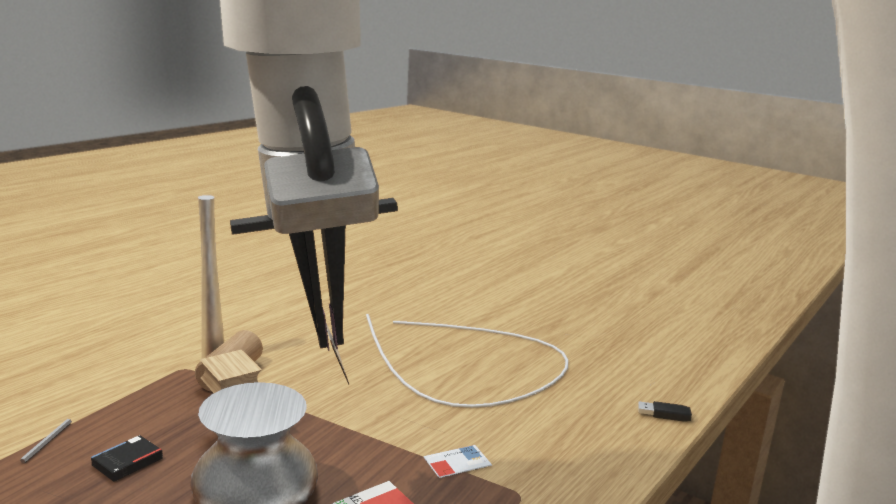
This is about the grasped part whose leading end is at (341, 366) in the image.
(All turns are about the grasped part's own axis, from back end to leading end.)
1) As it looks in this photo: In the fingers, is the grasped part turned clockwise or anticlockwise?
anticlockwise
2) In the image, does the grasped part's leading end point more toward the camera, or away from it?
toward
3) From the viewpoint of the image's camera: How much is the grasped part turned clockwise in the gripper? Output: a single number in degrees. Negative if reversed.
-14
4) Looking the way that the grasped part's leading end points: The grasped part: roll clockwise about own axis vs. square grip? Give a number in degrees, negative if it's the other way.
14
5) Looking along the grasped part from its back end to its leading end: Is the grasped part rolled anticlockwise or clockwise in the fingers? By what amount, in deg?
14 degrees clockwise
